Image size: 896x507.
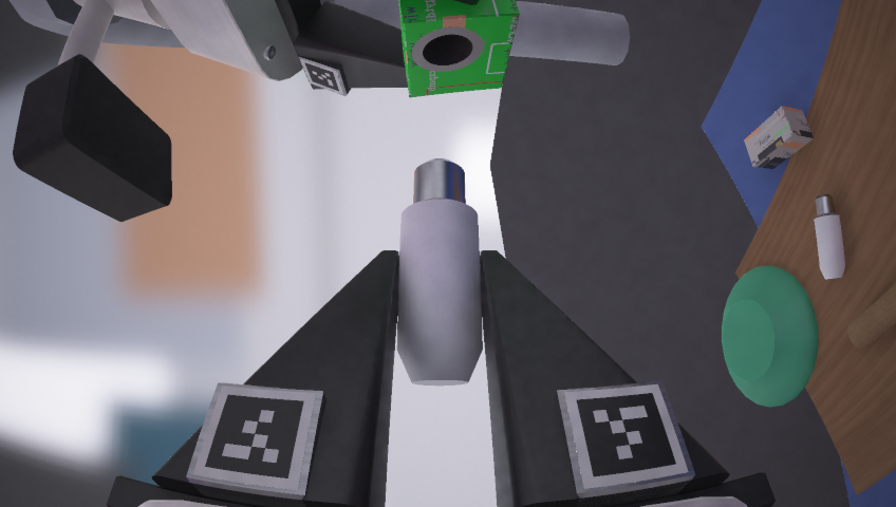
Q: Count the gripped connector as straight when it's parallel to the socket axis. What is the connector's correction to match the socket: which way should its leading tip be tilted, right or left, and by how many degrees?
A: Left, 7 degrees
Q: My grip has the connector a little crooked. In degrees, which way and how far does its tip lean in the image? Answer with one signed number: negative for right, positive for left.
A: -7°
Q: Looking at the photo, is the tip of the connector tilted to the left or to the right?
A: To the right.
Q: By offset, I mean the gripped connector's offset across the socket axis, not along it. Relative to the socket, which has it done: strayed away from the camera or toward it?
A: away
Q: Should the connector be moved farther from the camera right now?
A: No
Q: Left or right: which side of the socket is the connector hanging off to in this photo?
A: left
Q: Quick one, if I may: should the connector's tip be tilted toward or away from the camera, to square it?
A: Toward
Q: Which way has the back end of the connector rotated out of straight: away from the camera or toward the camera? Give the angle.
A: Toward the camera, 11°
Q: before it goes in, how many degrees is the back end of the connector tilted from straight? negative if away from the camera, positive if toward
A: +11°
